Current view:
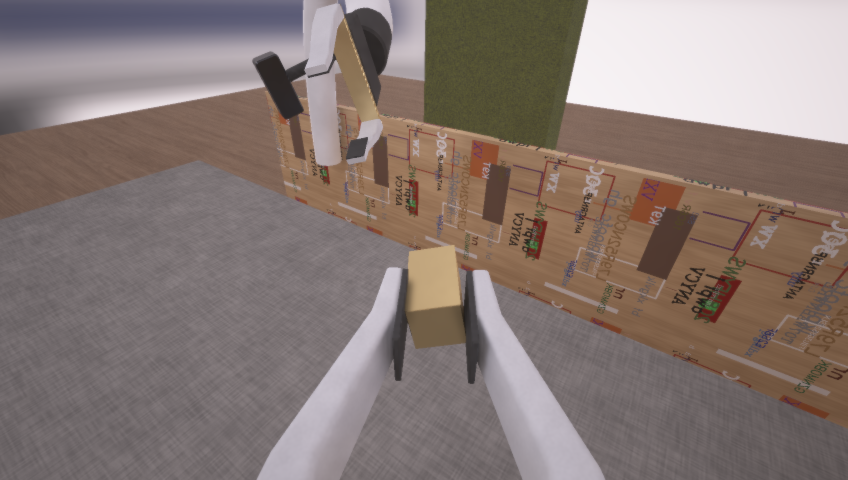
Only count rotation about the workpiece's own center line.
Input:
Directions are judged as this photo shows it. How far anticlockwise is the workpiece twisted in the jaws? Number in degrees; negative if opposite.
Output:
10

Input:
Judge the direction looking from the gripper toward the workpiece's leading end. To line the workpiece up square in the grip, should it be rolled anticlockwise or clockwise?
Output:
clockwise

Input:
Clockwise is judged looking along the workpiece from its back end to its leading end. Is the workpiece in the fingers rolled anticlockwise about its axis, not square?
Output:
yes

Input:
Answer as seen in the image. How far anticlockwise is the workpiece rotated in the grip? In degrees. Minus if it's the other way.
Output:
10

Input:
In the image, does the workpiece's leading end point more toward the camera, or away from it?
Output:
away
